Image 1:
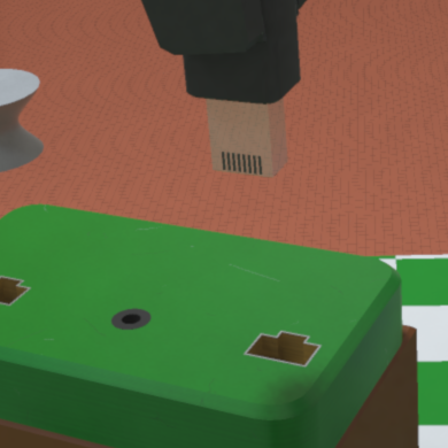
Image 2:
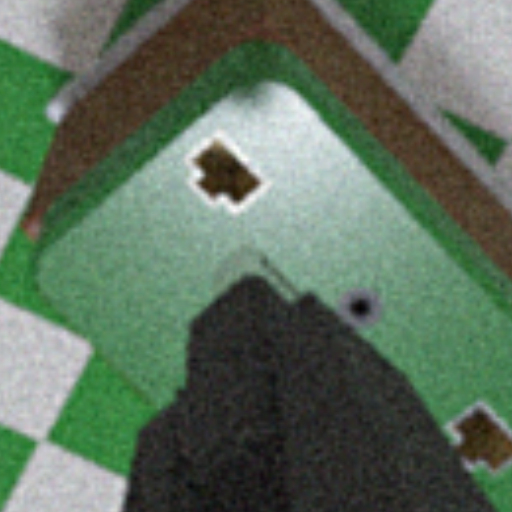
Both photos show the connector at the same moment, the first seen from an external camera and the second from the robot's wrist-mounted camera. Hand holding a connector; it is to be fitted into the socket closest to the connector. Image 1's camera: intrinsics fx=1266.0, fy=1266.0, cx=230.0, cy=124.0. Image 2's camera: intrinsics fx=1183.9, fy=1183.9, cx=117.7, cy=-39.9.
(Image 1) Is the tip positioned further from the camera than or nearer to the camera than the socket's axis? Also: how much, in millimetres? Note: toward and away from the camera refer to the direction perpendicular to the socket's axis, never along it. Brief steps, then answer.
Image 1: tip at [250, 166], socket at [282, 349]
Image 2: tip at [260, 283], socket at [227, 172]
Let g be the gap along the axis, d the offset away from image 1's camera, and s the offset to the right in image 1
s ≈ -3.6 mm
In image 1 it looks 32.0 mm out along the axis: 0.84 g + 0.54 d = 32.0
In image 2 it looks 14.7 mm out along the axis: 0.41 g + 0.85 d - 0.32 s = 14.7
Solving: g = 40.4 mm, d = -3.5 mm
So: Nearer, 3.5 mm

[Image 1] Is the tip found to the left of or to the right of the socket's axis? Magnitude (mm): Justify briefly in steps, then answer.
Tip at [250, 166], socket at [282, 349]
Gap along the axis ≈ 40.0 mm
Pushed straight in, it lands at [264, 360]
Its miss has a component of 19.0 px to the left
Scale that way ≈ 5.28 px/mm
Offset = 19.0 / 5.28 = 3.6 mm
So: Left, 3.6 mm

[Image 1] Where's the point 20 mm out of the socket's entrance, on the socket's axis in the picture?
[276, 257]

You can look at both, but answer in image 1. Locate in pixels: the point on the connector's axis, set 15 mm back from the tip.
[243, 88]

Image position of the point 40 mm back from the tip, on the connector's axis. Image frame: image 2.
[276, 475]

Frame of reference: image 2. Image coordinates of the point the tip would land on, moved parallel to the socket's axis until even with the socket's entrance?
[254, 163]

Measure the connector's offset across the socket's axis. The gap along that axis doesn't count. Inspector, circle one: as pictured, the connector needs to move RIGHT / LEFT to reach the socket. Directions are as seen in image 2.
Left

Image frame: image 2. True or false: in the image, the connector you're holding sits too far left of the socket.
False
